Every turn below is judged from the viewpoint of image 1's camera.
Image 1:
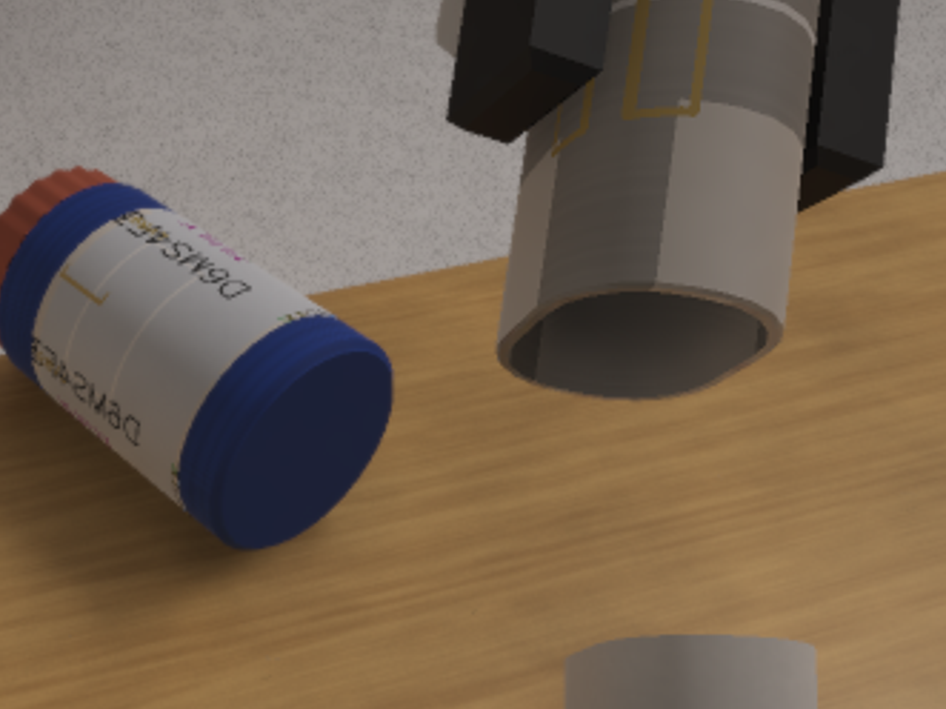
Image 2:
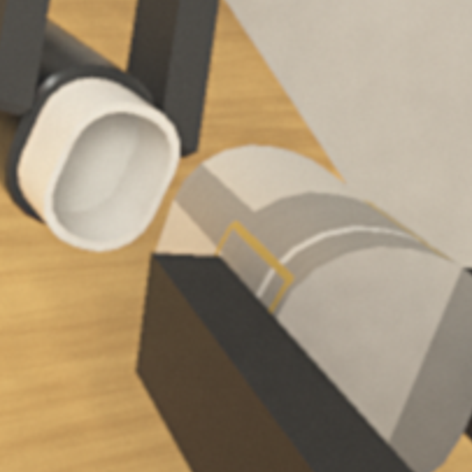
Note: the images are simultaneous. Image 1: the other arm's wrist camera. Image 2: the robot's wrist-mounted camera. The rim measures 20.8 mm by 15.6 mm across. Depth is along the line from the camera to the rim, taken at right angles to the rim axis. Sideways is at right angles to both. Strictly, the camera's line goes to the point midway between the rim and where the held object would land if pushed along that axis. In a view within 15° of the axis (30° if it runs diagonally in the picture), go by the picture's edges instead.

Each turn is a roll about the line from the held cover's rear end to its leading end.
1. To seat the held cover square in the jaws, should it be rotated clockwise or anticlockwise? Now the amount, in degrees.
11° clockwise
